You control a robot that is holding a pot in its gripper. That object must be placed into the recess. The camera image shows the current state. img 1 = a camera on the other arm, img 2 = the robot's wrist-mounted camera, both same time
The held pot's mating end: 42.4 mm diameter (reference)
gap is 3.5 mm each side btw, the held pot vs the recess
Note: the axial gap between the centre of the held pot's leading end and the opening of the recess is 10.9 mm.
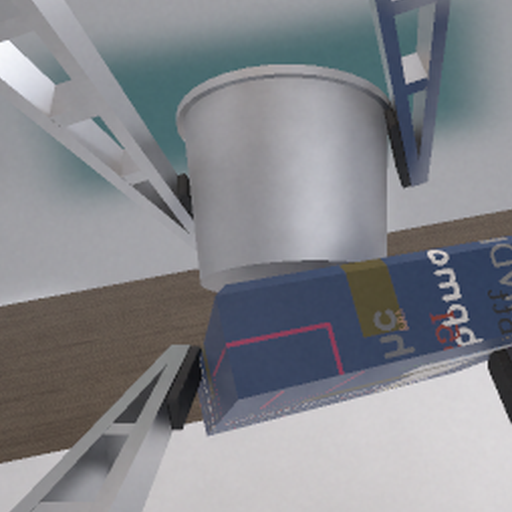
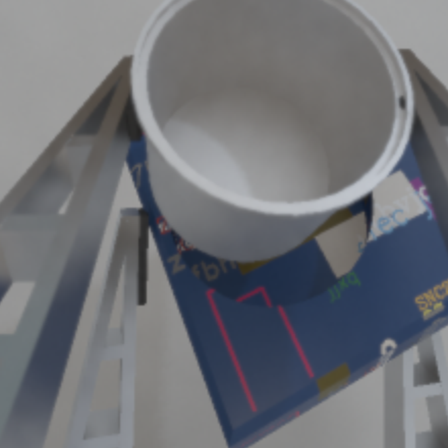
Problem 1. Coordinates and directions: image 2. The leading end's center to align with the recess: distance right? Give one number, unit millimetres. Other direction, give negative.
6.0

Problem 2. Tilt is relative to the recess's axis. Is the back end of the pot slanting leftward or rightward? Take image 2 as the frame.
It slants rightward.

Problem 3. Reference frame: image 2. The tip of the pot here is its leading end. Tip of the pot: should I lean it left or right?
Right.

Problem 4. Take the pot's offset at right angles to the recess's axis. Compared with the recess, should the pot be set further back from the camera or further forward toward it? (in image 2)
Further forward

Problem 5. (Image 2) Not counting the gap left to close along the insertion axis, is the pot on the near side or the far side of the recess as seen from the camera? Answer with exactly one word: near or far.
far

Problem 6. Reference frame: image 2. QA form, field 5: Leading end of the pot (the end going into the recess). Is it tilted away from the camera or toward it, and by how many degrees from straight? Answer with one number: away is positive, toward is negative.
2.9°

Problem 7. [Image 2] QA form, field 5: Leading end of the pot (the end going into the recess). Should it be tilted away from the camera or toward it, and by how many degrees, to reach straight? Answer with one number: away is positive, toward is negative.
-2.9°

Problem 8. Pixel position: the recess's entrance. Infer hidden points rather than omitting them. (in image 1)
(330, 316)

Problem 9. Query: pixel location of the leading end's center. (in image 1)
(295, 281)

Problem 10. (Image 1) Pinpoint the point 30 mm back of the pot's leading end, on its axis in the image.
(288, 157)

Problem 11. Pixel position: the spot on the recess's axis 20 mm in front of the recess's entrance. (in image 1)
(308, 233)

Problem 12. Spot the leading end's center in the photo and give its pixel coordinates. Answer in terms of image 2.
(242, 165)

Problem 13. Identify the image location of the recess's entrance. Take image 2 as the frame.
(270, 195)

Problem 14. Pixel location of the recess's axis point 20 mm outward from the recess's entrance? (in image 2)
(269, 155)

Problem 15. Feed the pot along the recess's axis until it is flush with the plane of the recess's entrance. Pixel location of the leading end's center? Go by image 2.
(244, 186)

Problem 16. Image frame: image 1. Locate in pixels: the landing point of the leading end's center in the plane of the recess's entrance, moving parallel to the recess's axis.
(306, 326)
